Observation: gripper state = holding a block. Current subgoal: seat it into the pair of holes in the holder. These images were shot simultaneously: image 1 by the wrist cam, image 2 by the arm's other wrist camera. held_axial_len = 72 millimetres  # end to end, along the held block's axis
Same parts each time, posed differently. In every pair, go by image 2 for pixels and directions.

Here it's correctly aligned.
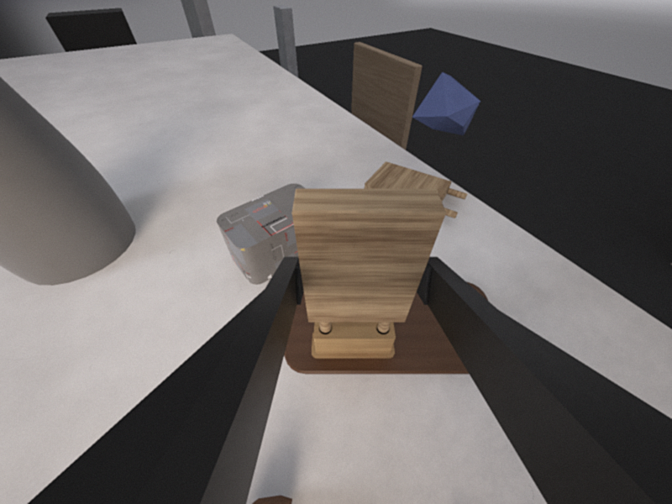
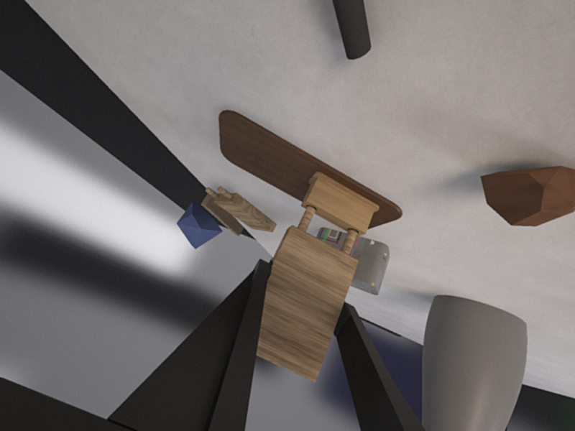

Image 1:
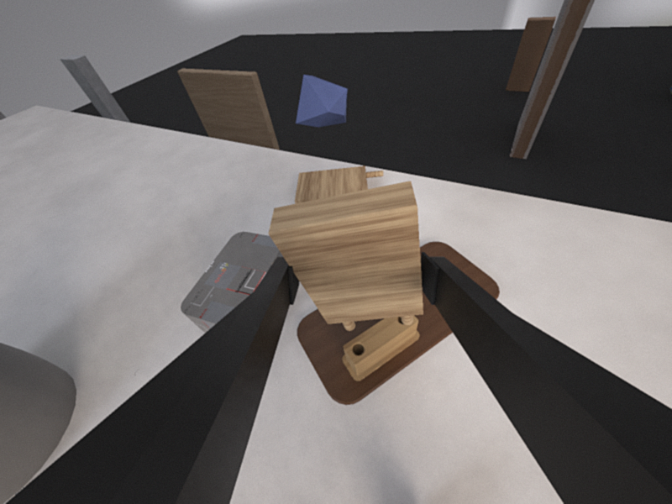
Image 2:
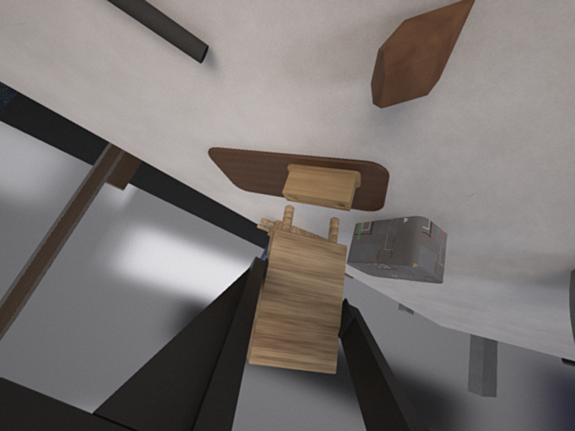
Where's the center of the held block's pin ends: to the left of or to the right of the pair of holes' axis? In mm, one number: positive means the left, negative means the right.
-1
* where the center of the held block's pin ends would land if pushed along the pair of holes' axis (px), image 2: (315, 203)
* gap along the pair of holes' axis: 6 mm
